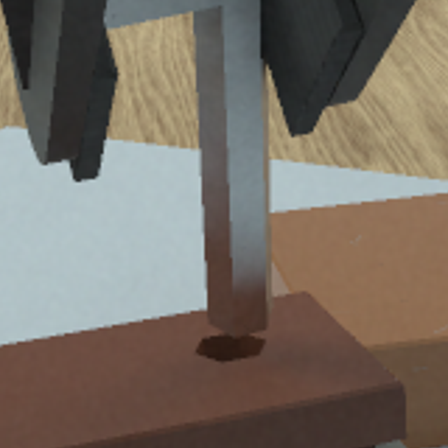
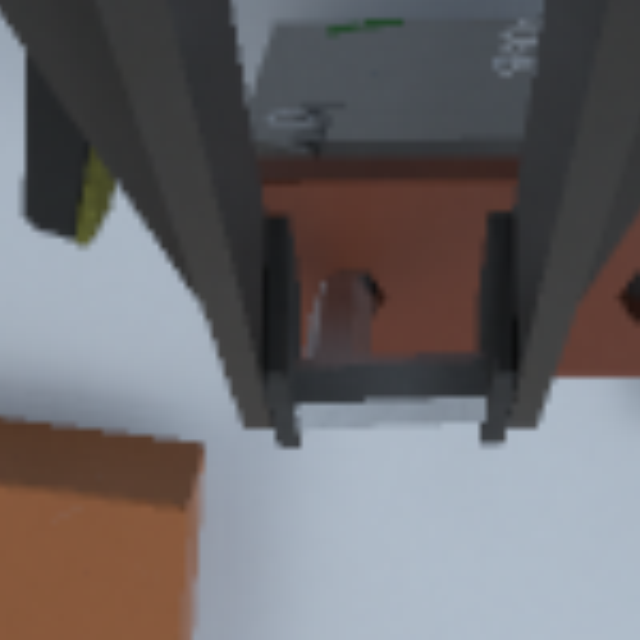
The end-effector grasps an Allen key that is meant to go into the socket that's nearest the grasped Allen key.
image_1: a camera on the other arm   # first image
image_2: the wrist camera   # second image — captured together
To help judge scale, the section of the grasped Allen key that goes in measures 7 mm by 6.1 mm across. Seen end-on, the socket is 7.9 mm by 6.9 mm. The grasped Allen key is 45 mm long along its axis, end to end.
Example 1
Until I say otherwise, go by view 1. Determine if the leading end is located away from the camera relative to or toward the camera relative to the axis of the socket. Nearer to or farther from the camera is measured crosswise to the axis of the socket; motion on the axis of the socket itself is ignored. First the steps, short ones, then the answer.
View 1: leading end at x=240, y=318, socket at x=230, y=346
View 2: leading end at x=343, y=300, socket at x=353, y=296
Let g be the gap along the axis, d the offset away from view 1's camera, and s the offset to the right in view 1
s ≈ 1.2 mm
In view 1 it looks 2.8 mm out along the axis: 0.92 g + 0.4 d = 2.8
In view 2 it looks 0.6 mm out along the axis: 0.52 g + 0.85 d - 0.09 s = 0.6
Solving: g = 3.7 mm, d = -1.4 mm
So: Toward
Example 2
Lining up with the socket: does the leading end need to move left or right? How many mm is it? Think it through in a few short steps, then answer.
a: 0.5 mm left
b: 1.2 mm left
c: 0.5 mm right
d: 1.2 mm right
Leading end at x=240, y=318, socket at x=230, y=346
Gap along the axis ≈ 3.7 mm
Pushed straight in, it lands at x=242, y=351
Its miss has a component of 12.0 px right
Scale that way ≈ 9.65 px/mm
Offset = 12.0 / 9.65 = 1.2 mm
So: b
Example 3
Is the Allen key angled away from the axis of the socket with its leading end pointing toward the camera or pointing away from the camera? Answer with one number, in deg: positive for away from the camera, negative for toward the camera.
+19
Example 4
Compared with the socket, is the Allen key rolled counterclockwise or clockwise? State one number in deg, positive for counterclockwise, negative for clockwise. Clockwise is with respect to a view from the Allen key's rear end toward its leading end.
+1
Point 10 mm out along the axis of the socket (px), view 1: x=224, y=256
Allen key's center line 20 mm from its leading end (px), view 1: x=235, y=160
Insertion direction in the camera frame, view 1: [0.06, 0.96, 0.26]
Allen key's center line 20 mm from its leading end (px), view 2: x=339, y=340
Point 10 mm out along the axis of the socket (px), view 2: x=346, y=341
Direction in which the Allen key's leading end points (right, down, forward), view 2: [0.03, -0.26, 0.97]
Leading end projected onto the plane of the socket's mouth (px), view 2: x=346, y=284
